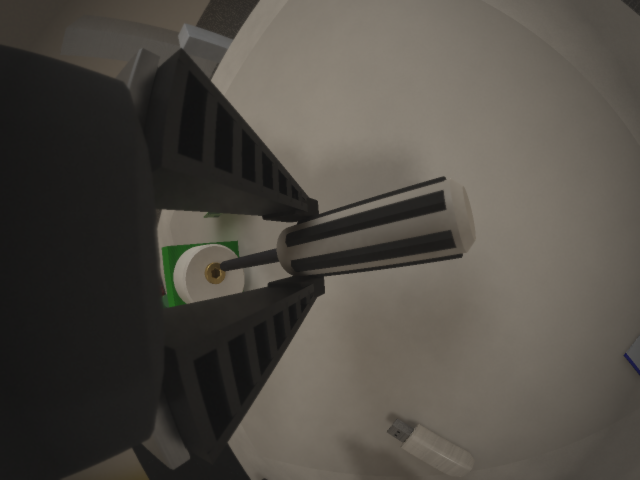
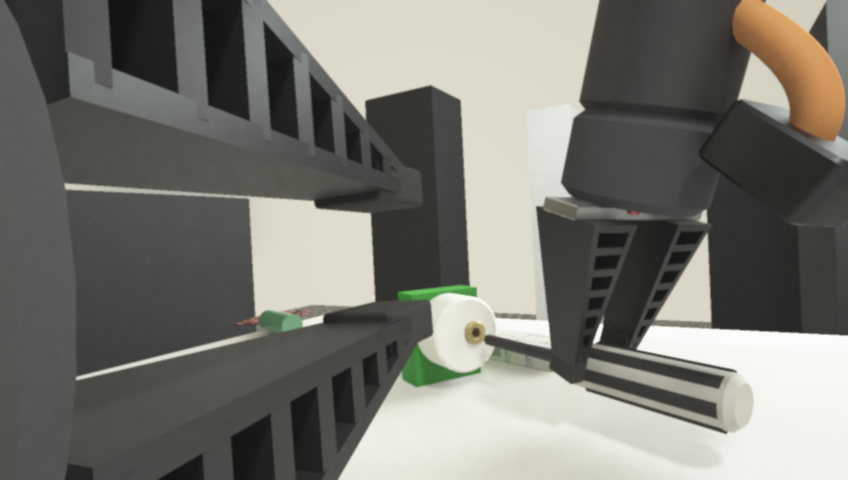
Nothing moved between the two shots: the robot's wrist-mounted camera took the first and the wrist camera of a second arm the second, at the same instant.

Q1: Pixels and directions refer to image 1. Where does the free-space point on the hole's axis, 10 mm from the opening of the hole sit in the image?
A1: (222, 273)
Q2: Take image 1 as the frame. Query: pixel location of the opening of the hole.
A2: (216, 273)
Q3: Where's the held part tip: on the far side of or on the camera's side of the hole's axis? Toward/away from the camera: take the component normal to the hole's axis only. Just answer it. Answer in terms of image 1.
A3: far side
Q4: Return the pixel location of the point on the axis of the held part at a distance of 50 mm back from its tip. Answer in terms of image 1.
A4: (268, 257)
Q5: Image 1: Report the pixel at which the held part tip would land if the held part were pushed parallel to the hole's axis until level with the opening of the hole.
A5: (220, 266)
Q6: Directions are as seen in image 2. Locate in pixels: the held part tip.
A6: (487, 339)
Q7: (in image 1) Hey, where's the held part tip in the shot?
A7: (223, 266)
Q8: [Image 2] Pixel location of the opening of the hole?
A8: (476, 333)
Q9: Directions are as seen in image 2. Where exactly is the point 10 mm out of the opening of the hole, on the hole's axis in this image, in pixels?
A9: (486, 335)
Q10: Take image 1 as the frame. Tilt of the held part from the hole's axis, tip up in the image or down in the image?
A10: down
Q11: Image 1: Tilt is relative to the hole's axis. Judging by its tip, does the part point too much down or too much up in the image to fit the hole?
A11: down
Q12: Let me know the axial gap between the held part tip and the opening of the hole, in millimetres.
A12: 5.1 mm
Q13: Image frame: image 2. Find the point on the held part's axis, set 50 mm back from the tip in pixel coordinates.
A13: (549, 355)
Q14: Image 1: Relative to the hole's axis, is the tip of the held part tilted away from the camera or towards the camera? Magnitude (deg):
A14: 0°
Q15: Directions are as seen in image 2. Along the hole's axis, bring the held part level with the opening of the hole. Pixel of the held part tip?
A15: (482, 338)
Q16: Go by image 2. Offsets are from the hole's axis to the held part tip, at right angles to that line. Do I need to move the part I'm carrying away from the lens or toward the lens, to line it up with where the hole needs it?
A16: I need to move it toward the lens.
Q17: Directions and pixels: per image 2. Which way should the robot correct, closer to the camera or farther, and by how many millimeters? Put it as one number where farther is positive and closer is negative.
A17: -5.4 mm
